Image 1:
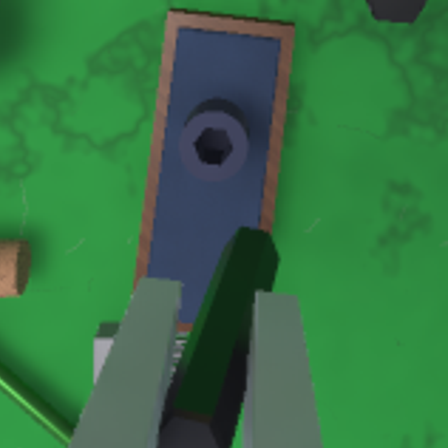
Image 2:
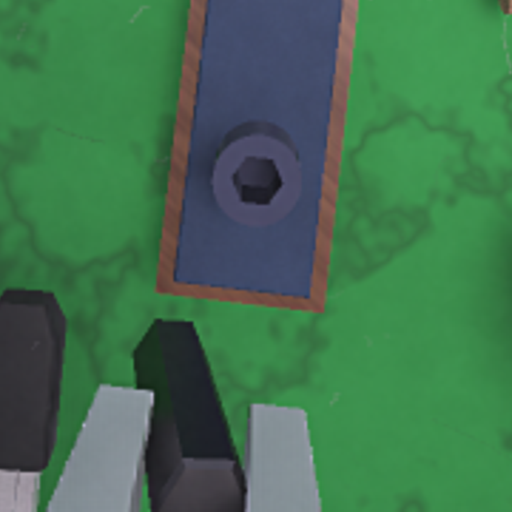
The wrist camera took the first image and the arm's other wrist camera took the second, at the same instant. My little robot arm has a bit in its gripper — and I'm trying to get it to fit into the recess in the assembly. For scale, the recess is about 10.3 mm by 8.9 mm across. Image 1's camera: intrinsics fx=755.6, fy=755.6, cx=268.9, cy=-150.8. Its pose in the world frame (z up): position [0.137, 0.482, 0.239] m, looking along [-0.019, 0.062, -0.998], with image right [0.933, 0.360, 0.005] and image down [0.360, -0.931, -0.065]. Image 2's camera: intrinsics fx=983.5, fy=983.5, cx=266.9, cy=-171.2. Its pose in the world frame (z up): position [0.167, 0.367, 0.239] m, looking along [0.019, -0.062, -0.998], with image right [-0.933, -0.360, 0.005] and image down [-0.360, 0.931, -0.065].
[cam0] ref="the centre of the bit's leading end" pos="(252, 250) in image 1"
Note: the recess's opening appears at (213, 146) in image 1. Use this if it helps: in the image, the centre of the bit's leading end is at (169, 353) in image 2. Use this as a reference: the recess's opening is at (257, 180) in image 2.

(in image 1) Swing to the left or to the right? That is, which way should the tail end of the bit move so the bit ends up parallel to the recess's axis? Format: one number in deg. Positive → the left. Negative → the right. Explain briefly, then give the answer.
Tip at (252, 250)
30 mm back along its center line: (209, 381)
If it were straight, that would be at (248, 359)
The difference has a component of 35.7 px to the left
At about 7.77 px/mm, that's 35.7 / 7.77 = 4.6 mm
Its tail end leans asin(4.6 / 30) = 9° that way, so its tip points to the right
Answer: -9
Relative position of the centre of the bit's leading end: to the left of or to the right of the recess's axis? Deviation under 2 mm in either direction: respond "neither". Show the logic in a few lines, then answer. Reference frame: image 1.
Tip at (252, 250), recess at (213, 146)
Gap along the axis ≈ 64.3 mm
Pushed straight in, it lands at (256, 132)
Its miss has a component of 41.4 px to the right
Scale that way ≈ 3.96 px/mm
Offset = 41.4 / 3.96 = 10.5 mm
Answer: Right
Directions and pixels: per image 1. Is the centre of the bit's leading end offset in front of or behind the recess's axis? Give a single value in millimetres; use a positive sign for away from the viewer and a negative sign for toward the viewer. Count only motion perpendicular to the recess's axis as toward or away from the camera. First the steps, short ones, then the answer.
Image 1: tip at (252, 250), recess at (213, 146)
Image 2: tip at (169, 353), recess at (257, 180)
Let g be the gap along the axis, d the offset away from image 1's camera, and s the offset to the right in image 1
s ≈ 10.5 mm
In image 1 it looks 14.6 mm out along the axis: 0.31 g + 0.95 d - 0.08 s = 14.6
In image 2 it looks 21.1 mm out along the axis: 0.27 g - 0.96 d - 0.1 s = 21.1
Solving: g = 64.7 mm, d = -4.9 mm
Answer: -4.9
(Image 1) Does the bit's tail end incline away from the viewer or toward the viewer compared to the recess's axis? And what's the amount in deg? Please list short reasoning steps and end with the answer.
If it were straight, the bit would be seen about 24° from end-on
It's seen about 32° from end-on
Its tail end leans 32 - 24 = 8° away from the viewer, so its tip points toward the viewer
Answer: Away, 8 degrees
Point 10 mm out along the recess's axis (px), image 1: (210, 160)
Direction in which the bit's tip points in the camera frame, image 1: [0.16, -0.04, 0.99]
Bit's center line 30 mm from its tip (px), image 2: (192, 458)
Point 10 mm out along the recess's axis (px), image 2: (256, 196)
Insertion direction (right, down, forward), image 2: [-0.01, 0.06, 1.00]
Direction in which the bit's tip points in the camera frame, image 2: [-0.17, 0.17, 0.97]
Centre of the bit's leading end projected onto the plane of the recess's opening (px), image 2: (200, 198)
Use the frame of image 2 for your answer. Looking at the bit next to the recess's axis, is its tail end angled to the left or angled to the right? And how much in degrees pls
Right, 9 degrees
